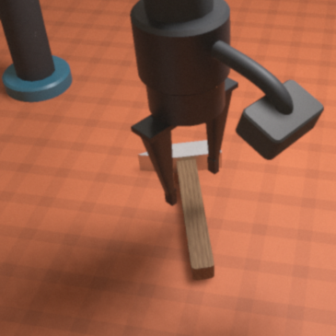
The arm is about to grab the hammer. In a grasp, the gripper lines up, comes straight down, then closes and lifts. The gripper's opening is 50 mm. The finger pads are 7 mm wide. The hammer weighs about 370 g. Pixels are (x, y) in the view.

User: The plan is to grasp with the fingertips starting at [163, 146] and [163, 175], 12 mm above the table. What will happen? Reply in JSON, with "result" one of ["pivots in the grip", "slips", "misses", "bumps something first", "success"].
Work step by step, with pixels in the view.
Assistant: Way in: clear.
The fingers overlap it by 12 mm from their tips.
Width at the pads: 18 mm
Once gripped, the pads press on it about 15° from head-on.
Weight: about 370 g
Center of mass: [188, 162], 29 mm horizontally from the middle of where it's gripped
The pads can hold that.
Answer: {"result": "success"}
